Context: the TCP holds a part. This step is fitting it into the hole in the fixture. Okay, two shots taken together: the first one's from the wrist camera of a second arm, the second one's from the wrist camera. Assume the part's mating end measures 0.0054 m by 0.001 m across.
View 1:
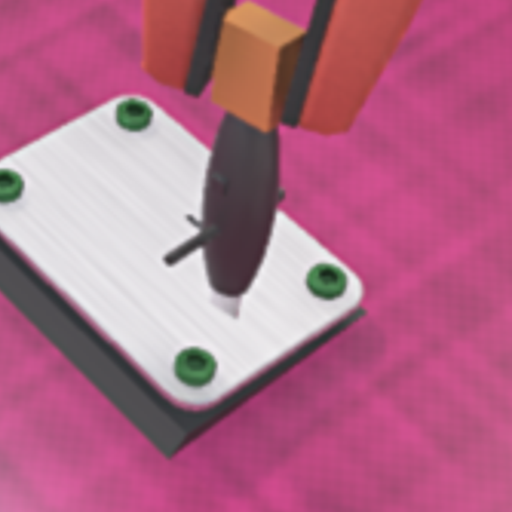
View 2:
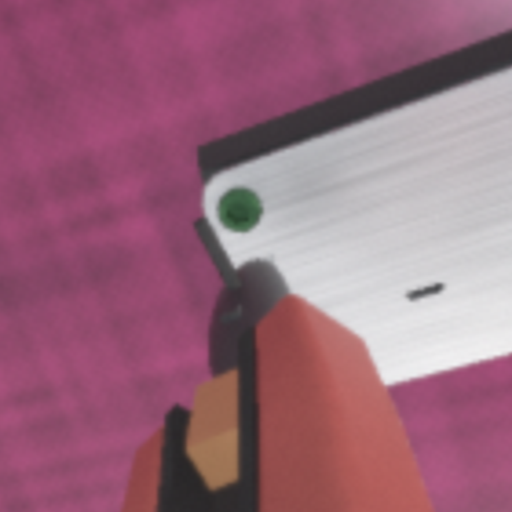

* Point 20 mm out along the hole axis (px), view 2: (416,358)
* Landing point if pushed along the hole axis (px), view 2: (268,242)
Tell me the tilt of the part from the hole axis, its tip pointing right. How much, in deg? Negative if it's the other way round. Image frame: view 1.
6
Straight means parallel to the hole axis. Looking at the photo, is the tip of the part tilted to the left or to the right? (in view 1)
To the right.
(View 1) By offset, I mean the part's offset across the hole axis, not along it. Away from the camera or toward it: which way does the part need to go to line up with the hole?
away
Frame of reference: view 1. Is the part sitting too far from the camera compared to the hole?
No
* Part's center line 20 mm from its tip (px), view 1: (239,201)
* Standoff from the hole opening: 0.0077 m
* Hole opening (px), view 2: (425,292)
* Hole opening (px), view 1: (199,225)
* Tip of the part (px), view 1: (225,310)
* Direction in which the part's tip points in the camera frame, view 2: [0.04, -0.50, 0.86]
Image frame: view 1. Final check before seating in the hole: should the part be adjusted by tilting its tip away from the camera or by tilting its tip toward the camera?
It should be adjusted by tilting its tip 7° away from the camera.
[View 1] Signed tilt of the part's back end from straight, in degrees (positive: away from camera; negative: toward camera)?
+7°
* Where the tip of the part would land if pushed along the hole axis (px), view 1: (216,343)
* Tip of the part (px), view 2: (258,264)
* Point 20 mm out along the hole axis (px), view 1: (221,134)
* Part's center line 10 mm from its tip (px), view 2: (255,293)
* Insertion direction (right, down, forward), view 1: [-0.05, 0.62, 0.78]
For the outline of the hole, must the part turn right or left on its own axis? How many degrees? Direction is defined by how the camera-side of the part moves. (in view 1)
Left, 4°
